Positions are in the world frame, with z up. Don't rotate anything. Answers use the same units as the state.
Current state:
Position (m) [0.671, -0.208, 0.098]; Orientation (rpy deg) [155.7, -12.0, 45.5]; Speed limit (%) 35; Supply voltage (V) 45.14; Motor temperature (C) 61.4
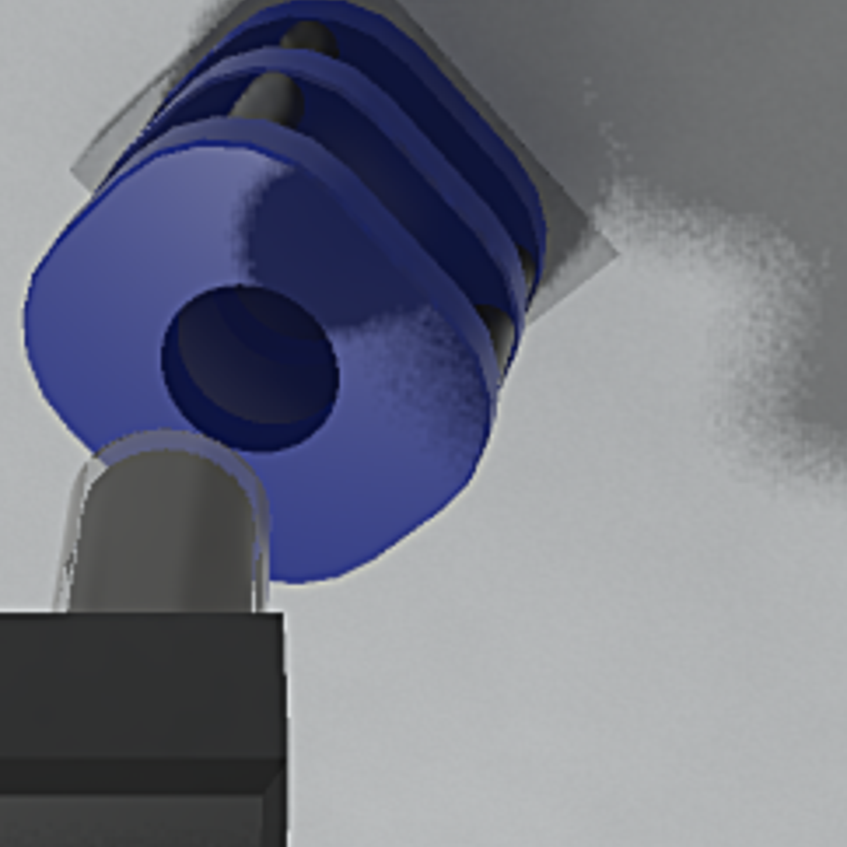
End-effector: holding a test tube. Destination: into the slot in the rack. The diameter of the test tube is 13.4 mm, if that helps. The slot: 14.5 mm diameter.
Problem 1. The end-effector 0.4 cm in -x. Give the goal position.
[0.667, -0.208, 0.098]
